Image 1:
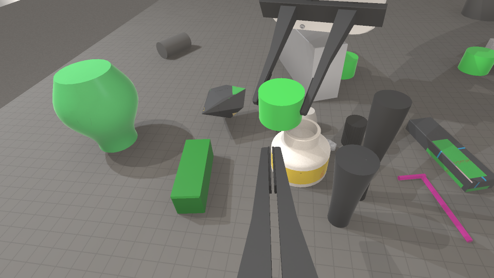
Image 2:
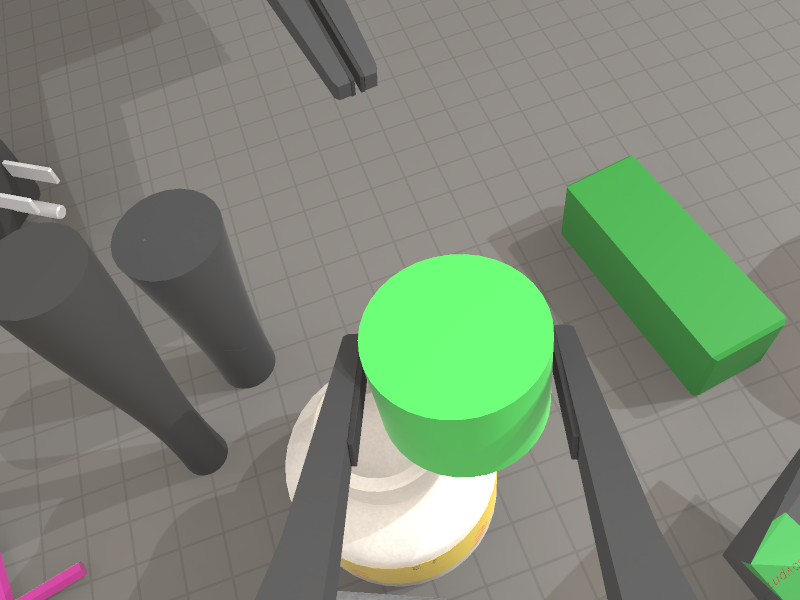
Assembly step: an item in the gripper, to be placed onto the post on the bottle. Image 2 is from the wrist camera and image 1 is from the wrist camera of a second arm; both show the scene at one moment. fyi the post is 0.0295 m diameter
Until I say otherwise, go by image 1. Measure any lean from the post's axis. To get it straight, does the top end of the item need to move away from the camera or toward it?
Away

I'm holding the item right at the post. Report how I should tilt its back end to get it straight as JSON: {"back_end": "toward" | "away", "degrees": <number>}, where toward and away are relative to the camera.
{"back_end": "away", "degrees": 4}

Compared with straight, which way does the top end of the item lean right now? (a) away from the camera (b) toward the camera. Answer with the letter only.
b

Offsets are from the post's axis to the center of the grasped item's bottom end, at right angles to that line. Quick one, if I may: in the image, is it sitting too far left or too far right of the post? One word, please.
left

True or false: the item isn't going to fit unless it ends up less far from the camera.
True

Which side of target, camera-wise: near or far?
Far.
